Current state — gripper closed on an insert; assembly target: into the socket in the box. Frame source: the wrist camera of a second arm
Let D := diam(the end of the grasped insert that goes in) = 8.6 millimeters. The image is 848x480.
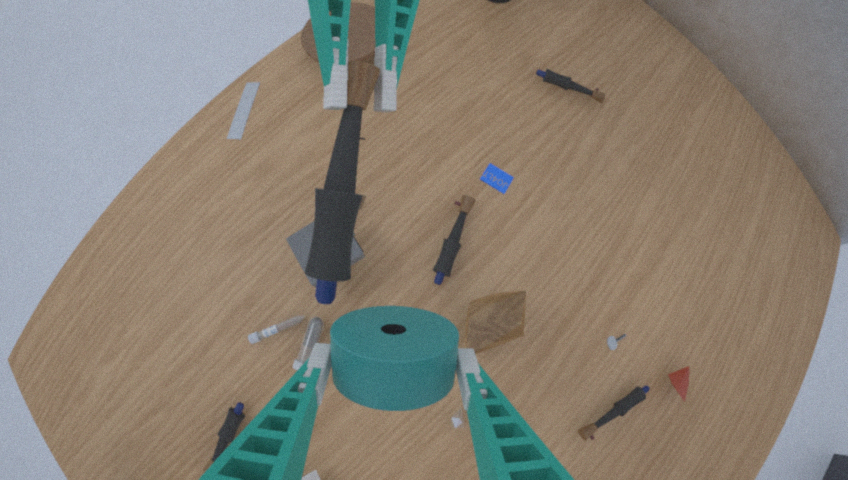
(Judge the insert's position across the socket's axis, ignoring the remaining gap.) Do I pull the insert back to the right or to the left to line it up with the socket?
right
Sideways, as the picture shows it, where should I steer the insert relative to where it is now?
Further right
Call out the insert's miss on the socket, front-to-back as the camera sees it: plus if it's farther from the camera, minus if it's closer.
+22.2 mm
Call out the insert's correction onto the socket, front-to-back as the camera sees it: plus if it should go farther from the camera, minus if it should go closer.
-22.2 mm
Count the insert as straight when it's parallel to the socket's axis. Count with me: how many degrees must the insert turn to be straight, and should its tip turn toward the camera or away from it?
3 degrees, away from the camera.
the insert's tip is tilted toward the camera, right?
yes
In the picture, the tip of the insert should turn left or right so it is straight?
right
